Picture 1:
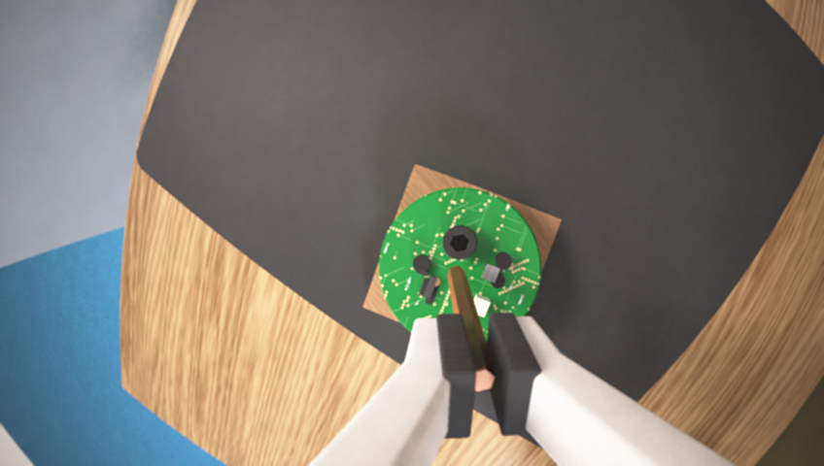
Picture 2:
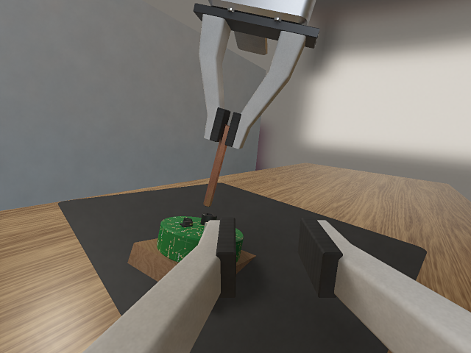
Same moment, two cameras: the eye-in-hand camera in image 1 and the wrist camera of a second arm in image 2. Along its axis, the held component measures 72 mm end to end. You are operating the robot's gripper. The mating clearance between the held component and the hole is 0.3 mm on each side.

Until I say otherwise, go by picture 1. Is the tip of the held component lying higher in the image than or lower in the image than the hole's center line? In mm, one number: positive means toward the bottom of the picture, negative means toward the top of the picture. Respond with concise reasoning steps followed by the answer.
Leading end at [456, 273], hole at [459, 242]
Gap along the axis ≈ 9.8 mm
Pushed straight in, it lands at [456, 270]
Its miss has a component of 27.4 px toward the bottom of the picture
Scale that way ≈ 2.39 px/mm
Offset = 27.4 / 2.39 = 11.5 mm
Answer: 11.5

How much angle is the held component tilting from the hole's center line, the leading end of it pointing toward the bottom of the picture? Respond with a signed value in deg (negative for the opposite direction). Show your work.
Leading end at [456, 273]
50 mm back along its center line: [470, 334]
If it were straight, that would be at [449, 297]
The difference has a component of 37.9 px toward the bottom of the picture
At about 3.52 px/mm, that's 37.9 / 3.52 = 10.8 mm
Its back end leans asin(10.8 / 50) = 12° that way, so its leading end points toward the top of the picture
Answer: -12

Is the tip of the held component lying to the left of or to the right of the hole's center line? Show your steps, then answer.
Leading end at [456, 273], hole at [459, 242]
Gap along the axis ≈ 9.8 mm
Pushed straight in, it lands at [456, 270]
Its miss has a component of 2.7 px to the left
Scale that way ≈ 2.4 px/mm
Offset = 2.7 / 2.4 = 1.1 mm
Answer: Left

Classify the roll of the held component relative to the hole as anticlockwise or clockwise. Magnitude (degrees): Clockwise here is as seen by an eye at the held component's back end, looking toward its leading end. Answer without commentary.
Anticlockwise, 7°

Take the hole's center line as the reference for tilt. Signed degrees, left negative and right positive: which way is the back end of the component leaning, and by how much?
+7°

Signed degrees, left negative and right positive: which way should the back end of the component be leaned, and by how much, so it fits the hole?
-7°
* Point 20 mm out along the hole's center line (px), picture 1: [458, 245]
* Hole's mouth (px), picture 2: [209, 214]
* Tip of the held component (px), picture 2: [207, 205]
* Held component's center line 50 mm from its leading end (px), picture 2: [221, 151]
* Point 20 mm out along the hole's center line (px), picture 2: [213, 193]
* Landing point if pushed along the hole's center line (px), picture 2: [205, 216]

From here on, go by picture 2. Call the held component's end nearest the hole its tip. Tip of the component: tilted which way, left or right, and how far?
3° to the left

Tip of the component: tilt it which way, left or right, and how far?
3° to the right
